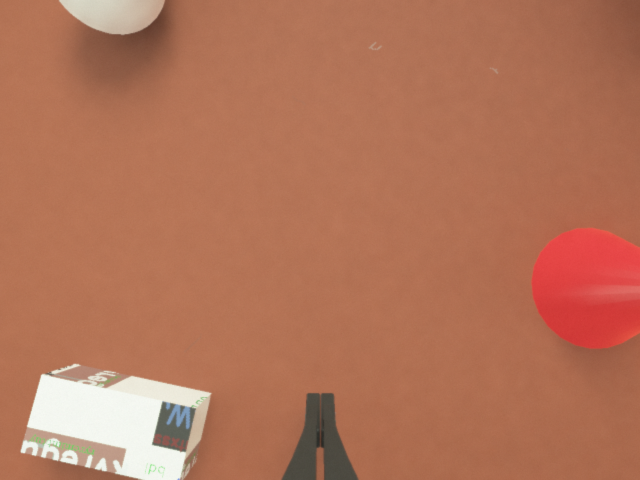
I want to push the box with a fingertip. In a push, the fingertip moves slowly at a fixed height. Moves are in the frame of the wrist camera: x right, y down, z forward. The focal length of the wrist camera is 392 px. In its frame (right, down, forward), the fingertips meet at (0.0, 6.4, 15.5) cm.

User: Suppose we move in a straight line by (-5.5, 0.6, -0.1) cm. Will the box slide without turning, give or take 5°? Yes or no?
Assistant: Yes
